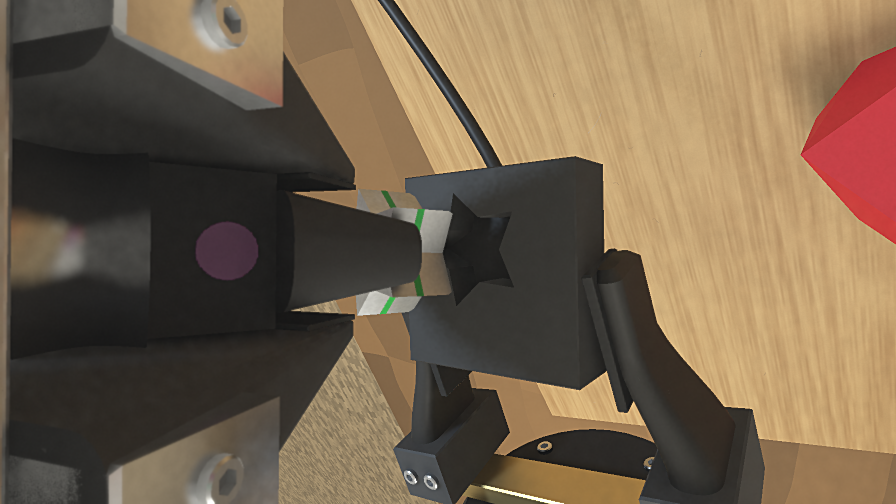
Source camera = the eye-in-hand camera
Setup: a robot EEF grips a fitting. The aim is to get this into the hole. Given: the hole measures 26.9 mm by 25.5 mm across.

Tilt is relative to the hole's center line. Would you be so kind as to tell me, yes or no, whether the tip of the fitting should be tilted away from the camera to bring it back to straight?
Yes
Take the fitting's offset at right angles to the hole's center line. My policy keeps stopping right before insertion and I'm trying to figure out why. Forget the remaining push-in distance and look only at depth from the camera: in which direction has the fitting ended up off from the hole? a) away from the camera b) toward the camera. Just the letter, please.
a
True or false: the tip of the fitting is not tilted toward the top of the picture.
True
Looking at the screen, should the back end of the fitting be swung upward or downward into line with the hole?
downward
